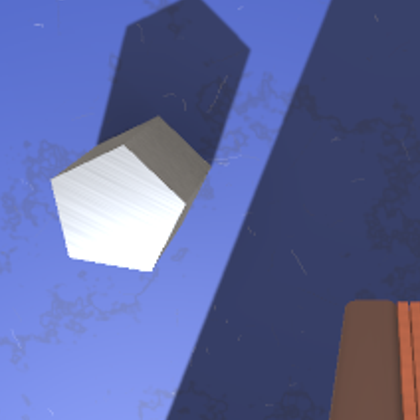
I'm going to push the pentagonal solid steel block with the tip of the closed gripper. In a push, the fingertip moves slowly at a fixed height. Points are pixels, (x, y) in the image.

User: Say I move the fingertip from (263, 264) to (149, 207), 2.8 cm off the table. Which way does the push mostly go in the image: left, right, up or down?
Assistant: left

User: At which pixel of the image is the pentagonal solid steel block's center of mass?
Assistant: (135, 191)

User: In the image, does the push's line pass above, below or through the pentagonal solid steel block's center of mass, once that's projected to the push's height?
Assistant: Through it

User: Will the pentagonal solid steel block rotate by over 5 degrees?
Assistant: No.
